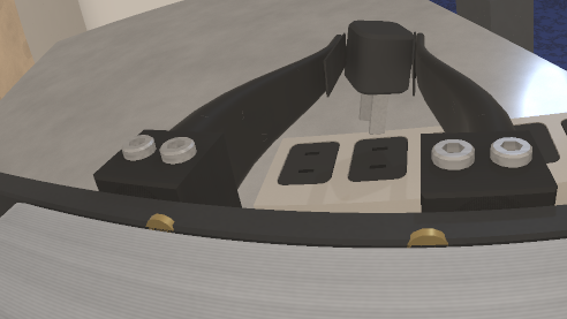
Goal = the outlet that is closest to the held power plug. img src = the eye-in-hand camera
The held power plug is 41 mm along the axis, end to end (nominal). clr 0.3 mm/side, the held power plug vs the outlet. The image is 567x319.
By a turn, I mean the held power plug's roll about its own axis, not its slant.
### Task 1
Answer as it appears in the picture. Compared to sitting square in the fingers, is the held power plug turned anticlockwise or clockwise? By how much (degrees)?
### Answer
25 degrees anticlockwise

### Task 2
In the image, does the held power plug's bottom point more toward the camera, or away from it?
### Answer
Away

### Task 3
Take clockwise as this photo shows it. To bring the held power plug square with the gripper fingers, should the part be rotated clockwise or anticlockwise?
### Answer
Clockwise

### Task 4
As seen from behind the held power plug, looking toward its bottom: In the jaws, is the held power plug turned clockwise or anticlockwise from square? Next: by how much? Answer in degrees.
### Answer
25 degrees anticlockwise
